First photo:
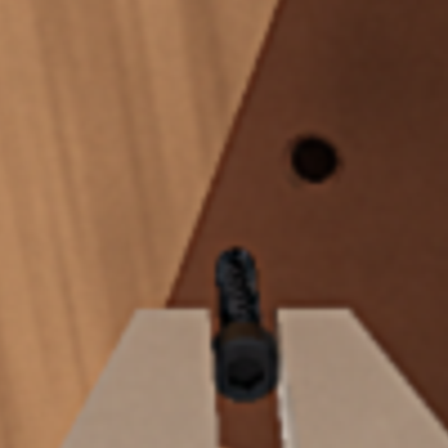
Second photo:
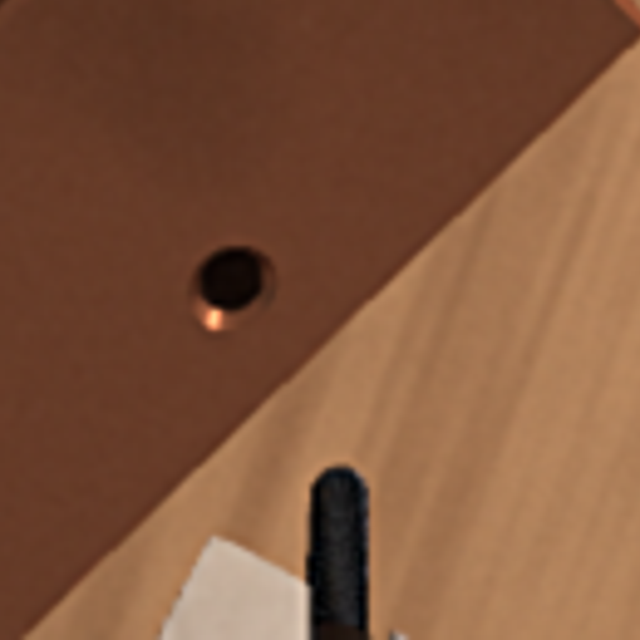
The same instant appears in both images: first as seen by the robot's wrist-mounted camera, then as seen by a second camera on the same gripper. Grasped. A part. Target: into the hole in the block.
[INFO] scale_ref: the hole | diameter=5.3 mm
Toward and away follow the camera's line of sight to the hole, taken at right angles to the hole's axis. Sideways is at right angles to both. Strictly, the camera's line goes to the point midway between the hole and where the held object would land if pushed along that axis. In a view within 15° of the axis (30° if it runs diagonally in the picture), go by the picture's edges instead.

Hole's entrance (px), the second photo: [233, 287]
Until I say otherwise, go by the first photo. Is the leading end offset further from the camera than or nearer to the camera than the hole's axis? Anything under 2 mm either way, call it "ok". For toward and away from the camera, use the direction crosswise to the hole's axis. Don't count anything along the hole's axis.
Further
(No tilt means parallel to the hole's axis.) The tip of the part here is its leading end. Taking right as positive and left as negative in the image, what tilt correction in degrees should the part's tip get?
13°
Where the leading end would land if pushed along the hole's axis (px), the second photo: [269, 281]
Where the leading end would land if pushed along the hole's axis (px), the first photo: [289, 175]
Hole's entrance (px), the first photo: [312, 163]
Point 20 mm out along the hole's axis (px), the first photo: [275, 226]
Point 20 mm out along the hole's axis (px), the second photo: [277, 438]
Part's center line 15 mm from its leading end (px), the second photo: [335, 623]
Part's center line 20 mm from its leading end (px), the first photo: [243, 352]
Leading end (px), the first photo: [235, 265]
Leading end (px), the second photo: [339, 493]
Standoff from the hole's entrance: 27.1 mm
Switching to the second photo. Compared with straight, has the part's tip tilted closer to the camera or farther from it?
Farther from the camera.
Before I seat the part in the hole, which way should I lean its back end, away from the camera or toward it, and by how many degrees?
Away from the camera, by 11 degrees.
